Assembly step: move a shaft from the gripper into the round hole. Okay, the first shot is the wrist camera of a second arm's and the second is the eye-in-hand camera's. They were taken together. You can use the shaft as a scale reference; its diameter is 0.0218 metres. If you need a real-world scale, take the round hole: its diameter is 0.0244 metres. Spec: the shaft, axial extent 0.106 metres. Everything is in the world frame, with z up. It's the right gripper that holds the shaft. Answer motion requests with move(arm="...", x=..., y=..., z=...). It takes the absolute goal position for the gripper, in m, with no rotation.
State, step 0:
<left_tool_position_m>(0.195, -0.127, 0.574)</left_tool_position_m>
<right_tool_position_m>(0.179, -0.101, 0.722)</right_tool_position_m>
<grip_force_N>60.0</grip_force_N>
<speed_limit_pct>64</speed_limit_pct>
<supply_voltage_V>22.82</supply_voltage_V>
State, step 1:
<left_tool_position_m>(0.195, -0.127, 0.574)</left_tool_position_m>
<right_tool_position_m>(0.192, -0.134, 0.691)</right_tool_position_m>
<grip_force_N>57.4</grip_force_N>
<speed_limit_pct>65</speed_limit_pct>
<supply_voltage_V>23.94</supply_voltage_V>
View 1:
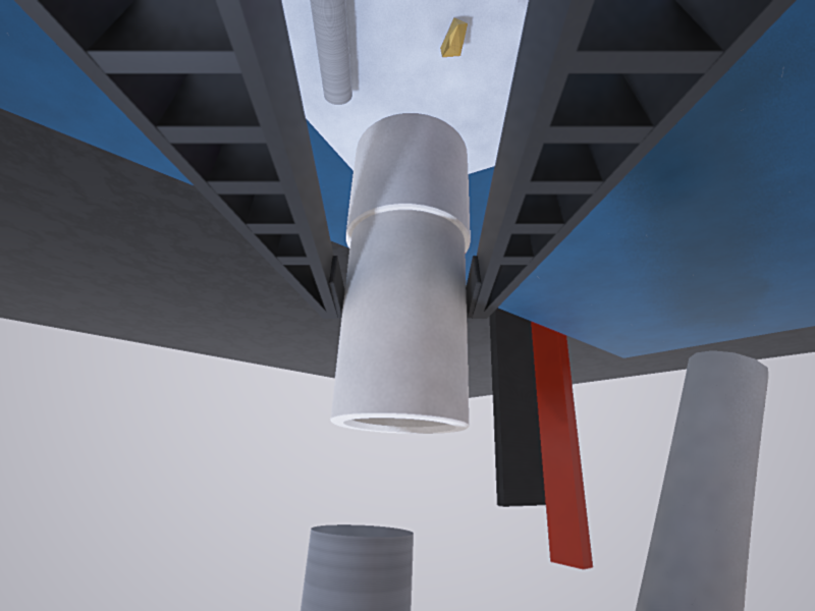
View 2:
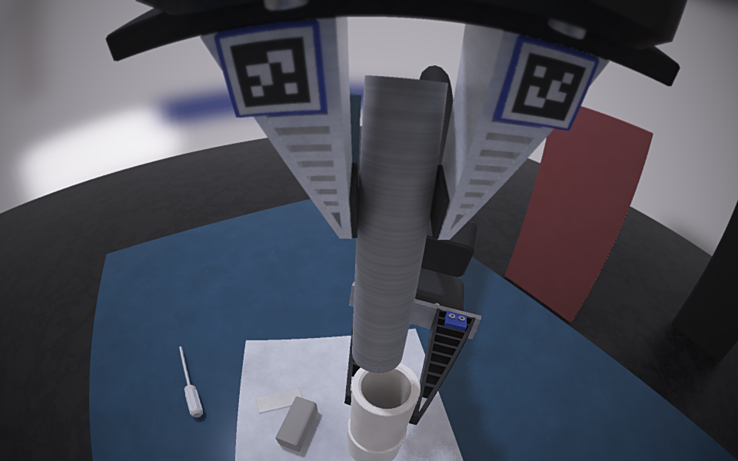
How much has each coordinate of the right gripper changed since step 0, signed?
(0.013, -0.033, -0.031)
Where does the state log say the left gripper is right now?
(0.195, -0.127, 0.574)
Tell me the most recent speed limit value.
65%
